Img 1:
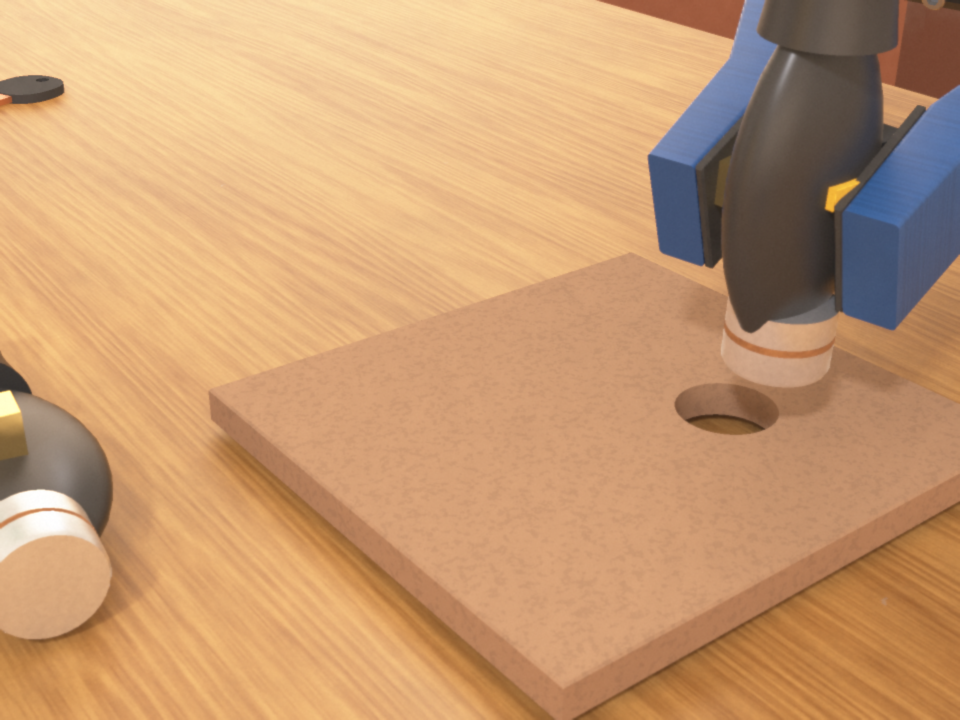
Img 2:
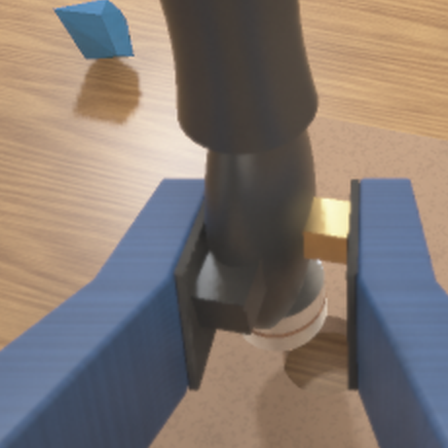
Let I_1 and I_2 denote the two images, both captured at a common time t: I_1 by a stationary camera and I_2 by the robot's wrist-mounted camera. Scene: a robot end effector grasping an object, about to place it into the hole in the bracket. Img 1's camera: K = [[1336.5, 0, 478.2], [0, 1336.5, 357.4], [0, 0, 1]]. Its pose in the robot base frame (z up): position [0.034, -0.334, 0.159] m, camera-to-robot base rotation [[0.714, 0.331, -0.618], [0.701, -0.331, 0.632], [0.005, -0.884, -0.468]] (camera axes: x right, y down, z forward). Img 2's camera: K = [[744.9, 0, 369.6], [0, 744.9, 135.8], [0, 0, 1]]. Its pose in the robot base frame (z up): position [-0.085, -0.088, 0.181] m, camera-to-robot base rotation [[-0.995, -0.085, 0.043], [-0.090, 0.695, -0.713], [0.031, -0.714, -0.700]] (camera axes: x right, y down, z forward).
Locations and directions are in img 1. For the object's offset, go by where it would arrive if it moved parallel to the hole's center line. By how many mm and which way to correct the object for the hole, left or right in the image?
6.8 mm left

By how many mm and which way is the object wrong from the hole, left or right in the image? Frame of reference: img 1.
6.8 mm right

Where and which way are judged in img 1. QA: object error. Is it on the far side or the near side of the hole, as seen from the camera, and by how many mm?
Near side, 5.1 mm

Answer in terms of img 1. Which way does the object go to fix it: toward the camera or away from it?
Away from the camera, 5.1 mm.

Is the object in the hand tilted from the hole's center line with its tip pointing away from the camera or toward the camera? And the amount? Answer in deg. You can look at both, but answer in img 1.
Away, 1°

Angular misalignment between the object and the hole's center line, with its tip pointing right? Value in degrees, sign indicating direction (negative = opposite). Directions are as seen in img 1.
-2

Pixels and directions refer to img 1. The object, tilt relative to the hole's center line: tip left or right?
Left
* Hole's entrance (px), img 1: (726, 408)
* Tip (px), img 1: (774, 361)
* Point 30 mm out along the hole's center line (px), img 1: (743, 245)
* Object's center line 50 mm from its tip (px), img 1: (823, 57)
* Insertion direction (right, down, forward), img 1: [0.00, 0.88, 0.47]
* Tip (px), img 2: (281, 312)
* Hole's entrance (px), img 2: (325, 353)
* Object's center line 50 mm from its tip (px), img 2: (250, 120)
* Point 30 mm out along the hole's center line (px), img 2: (324, 265)
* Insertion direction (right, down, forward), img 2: [-0.03, 0.71, 0.70]
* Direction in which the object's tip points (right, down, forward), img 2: [0.01, 0.71, 0.70]
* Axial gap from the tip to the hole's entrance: 12.5 mm
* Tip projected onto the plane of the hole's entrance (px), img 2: (284, 346)
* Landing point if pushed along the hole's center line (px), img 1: (766, 427)

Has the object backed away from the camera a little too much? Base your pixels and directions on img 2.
Yes

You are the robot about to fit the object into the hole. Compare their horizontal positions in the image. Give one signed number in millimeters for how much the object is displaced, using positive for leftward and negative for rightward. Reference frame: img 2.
+8.1 mm
